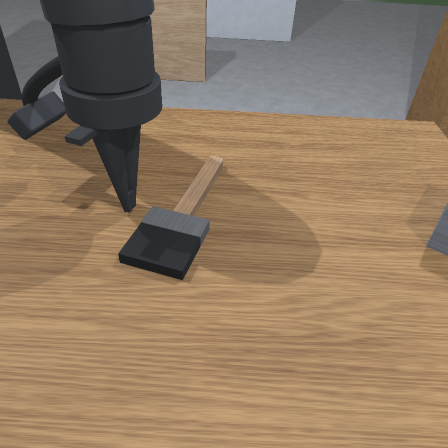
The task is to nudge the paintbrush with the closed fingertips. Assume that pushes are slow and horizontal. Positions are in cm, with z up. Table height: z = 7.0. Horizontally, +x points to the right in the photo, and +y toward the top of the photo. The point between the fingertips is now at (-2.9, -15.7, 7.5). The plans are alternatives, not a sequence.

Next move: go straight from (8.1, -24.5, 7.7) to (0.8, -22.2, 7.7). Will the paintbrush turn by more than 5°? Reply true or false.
true

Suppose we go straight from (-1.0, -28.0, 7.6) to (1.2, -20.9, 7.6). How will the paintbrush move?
It slides along with almost no turn.

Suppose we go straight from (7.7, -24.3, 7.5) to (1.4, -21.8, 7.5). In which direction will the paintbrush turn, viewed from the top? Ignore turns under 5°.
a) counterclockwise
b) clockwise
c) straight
b

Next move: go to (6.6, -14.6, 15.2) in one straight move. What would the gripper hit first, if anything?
Nothing

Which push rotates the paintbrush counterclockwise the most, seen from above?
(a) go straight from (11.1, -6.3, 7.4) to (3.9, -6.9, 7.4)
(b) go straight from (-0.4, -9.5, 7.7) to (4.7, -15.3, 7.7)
(a)

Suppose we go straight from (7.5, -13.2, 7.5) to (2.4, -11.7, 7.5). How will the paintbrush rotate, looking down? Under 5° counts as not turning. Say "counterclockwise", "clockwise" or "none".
counterclockwise

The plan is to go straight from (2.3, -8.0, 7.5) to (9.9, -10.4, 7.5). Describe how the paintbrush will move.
It slides, and turns clockwise by about 30° (seen from above).

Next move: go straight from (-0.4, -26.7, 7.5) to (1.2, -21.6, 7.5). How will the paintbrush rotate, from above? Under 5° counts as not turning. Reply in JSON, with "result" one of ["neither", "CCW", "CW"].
{"result": "neither"}

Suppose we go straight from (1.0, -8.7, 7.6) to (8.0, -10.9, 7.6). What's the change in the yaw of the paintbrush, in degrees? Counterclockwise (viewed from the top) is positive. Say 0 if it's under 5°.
-23

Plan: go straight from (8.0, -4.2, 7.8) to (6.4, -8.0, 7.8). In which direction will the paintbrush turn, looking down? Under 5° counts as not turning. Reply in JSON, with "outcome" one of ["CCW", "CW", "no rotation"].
{"outcome": "no rotation"}

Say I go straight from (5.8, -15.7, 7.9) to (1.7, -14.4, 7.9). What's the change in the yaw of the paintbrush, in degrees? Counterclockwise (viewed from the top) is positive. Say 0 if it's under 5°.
20

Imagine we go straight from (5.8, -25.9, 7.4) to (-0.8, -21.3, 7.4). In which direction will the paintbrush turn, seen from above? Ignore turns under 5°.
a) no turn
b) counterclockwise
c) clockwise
c
